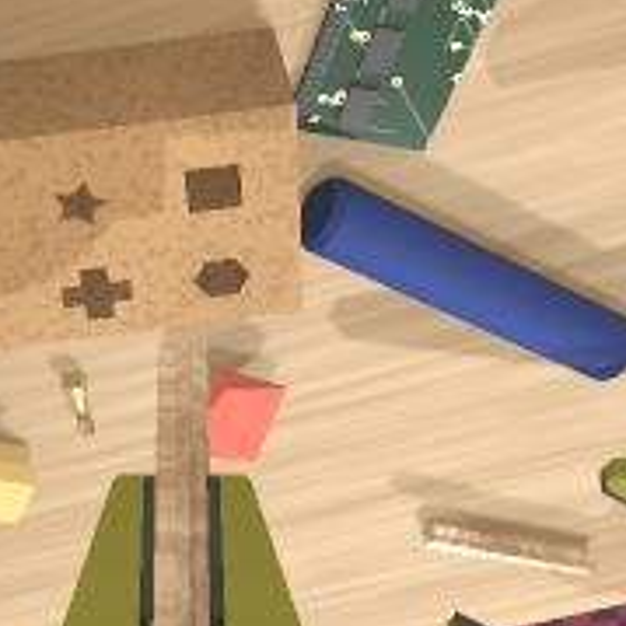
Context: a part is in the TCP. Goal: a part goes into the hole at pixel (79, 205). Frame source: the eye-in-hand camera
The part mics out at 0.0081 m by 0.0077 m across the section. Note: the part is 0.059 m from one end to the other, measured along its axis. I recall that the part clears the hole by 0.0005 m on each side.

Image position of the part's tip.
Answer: (180, 353)

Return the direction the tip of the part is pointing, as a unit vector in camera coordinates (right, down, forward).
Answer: [0.00, -0.63, 0.77]

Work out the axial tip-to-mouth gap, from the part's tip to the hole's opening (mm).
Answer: 37.2

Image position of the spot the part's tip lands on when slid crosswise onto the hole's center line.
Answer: (81, 355)

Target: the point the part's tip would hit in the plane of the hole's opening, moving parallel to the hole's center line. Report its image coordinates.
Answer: (163, 205)

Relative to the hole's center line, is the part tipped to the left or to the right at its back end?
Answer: left

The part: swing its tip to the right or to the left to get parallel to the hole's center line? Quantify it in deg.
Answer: 4.7° left

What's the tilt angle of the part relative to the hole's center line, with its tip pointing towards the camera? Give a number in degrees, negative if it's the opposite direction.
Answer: +0.4

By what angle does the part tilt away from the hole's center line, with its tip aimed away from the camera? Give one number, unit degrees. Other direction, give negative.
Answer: -0.4

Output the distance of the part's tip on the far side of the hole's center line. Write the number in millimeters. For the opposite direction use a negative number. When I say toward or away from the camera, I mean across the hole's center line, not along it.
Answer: +1.2
